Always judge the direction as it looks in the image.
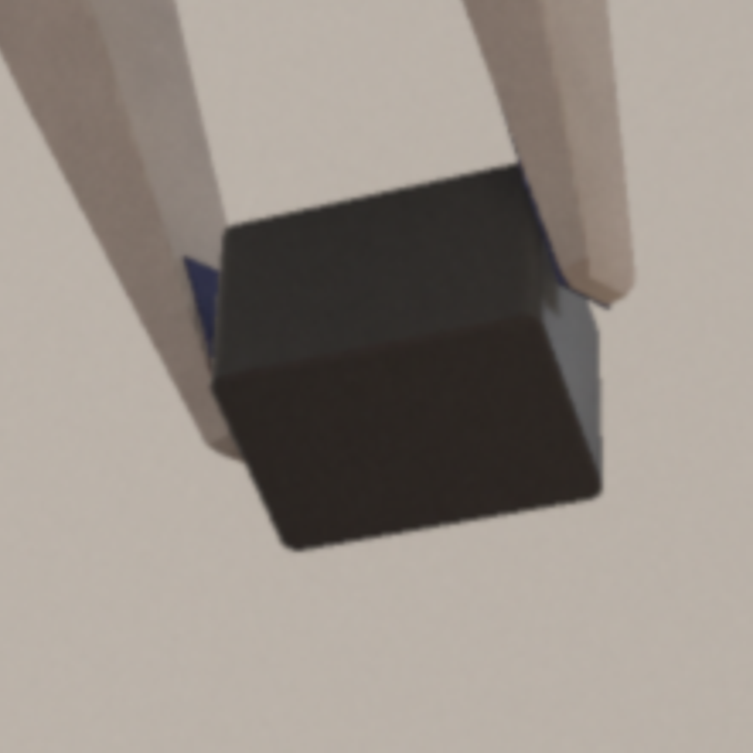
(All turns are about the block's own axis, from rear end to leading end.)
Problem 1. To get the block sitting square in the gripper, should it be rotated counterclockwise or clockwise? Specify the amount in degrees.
18 degrees counterclockwise
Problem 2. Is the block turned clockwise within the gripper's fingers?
yes
